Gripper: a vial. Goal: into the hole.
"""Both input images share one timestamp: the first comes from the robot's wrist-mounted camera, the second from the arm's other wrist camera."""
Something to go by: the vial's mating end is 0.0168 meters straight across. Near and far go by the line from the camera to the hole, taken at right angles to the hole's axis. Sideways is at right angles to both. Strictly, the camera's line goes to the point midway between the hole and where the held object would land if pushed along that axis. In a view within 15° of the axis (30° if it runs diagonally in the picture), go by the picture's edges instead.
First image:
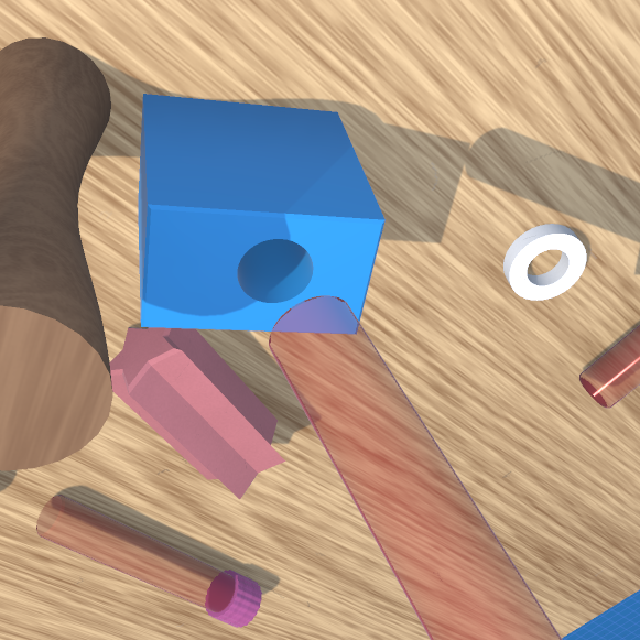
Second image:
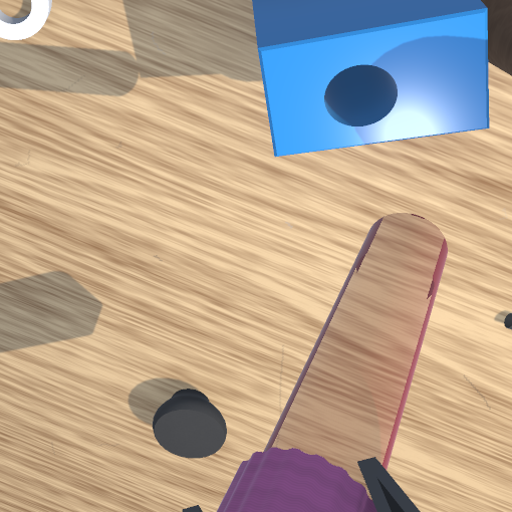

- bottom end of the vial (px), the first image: (307, 324)
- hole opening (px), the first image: (275, 271)
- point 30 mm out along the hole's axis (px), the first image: (294, 351)
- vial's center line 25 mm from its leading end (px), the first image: (369, 429)
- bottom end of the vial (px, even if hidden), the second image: (406, 244)
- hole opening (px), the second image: (360, 96)
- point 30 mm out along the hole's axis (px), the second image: (380, 151)
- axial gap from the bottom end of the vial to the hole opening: 43.7 mm
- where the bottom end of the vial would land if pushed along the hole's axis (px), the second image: (374, 151)
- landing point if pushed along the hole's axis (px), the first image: (276, 207)
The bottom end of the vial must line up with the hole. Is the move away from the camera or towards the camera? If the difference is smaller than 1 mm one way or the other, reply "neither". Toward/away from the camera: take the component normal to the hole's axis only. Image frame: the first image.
away
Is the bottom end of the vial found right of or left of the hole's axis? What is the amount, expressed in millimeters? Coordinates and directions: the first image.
right, 3.9 mm
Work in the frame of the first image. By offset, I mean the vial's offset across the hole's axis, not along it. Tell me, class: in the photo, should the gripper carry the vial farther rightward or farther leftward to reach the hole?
It should carry it farther leftward.
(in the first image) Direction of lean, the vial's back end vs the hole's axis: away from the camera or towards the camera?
away
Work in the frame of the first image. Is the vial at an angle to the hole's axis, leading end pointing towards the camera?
yes
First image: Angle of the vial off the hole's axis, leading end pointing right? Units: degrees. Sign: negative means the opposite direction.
-13.7
